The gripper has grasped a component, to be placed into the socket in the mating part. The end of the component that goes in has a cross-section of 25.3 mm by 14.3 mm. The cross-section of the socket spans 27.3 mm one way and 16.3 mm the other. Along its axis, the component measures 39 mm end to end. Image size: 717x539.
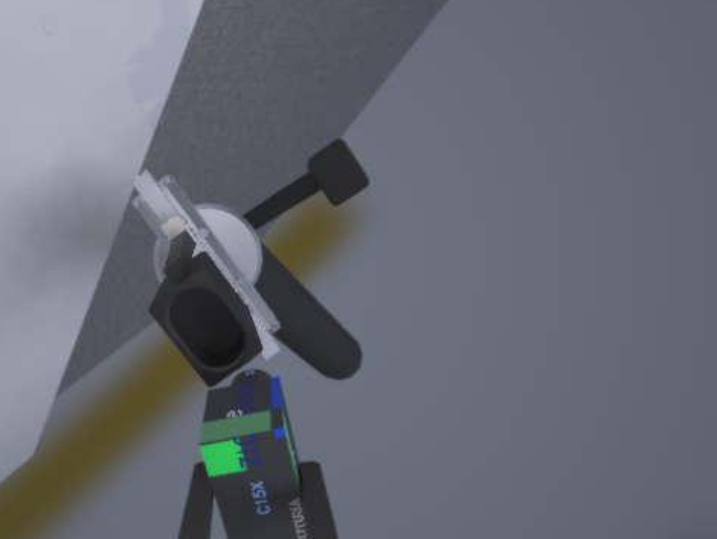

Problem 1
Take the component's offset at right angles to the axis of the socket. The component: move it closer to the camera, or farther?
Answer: Closer
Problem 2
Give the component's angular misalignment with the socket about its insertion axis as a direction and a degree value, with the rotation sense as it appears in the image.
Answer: clockwise 23 deg
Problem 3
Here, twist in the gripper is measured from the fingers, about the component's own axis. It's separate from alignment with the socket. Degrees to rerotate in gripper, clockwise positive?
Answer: +12°
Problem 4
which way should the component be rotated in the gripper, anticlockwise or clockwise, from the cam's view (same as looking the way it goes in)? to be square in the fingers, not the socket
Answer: clockwise
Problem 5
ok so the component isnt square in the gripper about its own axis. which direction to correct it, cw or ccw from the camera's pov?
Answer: cw
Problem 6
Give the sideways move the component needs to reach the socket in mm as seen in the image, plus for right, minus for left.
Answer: -12.2 mm
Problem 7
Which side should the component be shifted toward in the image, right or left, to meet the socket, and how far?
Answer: Left, 12.2 mm
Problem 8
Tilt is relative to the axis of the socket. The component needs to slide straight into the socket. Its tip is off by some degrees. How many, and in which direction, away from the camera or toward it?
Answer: 8 degrees, toward the camera.
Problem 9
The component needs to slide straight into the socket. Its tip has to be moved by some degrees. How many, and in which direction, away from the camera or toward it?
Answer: 8 degrees, away from the camera.
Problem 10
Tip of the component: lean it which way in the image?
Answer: Left
